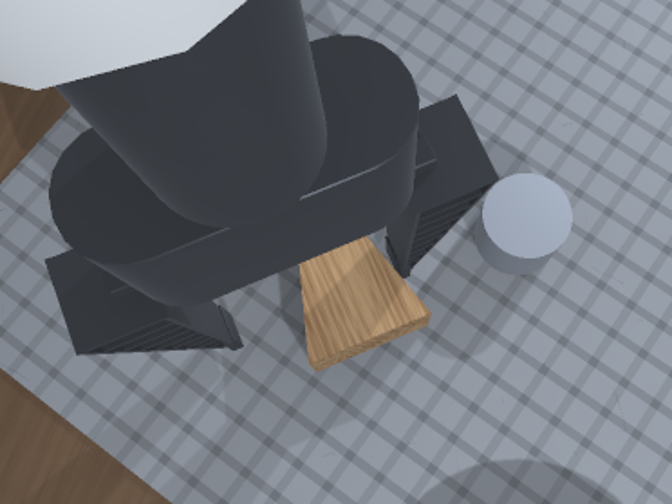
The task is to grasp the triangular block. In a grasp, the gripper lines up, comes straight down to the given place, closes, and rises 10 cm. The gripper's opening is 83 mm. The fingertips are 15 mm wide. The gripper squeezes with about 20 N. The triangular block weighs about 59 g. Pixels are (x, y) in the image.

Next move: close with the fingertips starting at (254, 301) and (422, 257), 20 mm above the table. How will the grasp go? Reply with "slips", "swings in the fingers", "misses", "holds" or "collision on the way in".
holds
